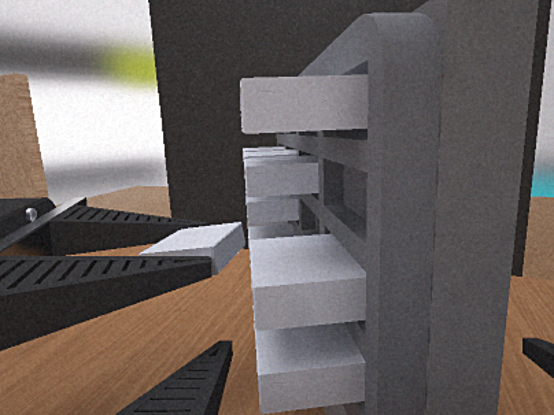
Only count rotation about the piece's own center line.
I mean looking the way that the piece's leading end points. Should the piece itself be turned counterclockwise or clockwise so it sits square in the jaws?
clockwise
